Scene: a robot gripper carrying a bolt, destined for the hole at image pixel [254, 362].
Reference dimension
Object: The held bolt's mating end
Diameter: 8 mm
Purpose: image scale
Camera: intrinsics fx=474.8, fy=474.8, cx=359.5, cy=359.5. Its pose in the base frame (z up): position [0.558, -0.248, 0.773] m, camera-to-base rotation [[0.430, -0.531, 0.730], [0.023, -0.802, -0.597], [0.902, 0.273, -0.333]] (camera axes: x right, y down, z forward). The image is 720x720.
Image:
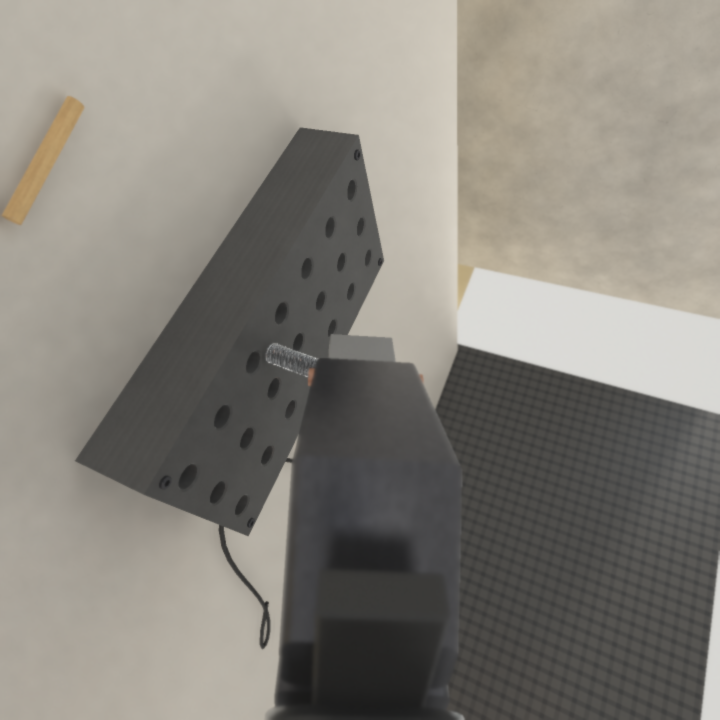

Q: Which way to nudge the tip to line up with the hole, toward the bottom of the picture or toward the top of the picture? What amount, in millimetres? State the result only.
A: down, 5.7 mm
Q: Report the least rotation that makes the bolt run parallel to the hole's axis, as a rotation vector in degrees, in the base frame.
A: [-2, 2, 0]
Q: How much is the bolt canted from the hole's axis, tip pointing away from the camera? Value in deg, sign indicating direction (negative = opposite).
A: 0
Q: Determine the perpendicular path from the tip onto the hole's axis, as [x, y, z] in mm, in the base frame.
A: [-10.1, 1.6, 0.0]
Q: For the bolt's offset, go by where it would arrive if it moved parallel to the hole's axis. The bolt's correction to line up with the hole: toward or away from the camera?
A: Toward
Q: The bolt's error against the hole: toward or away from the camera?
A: Away
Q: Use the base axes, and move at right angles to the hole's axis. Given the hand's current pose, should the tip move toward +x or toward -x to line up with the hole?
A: -x
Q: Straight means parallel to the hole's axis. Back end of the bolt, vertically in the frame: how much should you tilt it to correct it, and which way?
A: 2°, up
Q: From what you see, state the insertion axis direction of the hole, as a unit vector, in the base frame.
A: [0.00, 0.00, -1.00]
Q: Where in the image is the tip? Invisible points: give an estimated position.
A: (271, 352)
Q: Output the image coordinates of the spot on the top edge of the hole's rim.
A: (258, 351)
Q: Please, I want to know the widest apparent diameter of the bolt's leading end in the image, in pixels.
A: 20 px
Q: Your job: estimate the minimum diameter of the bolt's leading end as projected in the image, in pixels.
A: 10 px
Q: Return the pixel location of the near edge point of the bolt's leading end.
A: (266, 350)
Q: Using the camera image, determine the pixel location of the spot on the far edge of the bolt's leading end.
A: (275, 354)
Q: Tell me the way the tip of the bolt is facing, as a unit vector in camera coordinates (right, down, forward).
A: [-0.89, -0.31, 0.34]
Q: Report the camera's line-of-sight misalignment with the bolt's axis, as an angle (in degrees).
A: 60°
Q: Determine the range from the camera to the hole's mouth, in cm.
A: 17.8 cm
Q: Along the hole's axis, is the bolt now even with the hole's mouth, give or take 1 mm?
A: yes
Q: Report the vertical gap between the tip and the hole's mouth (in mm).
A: 0.3 mm
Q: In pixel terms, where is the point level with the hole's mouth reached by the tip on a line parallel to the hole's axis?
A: (270, 352)
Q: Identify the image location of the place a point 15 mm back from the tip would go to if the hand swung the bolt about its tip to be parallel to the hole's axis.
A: (304, 363)
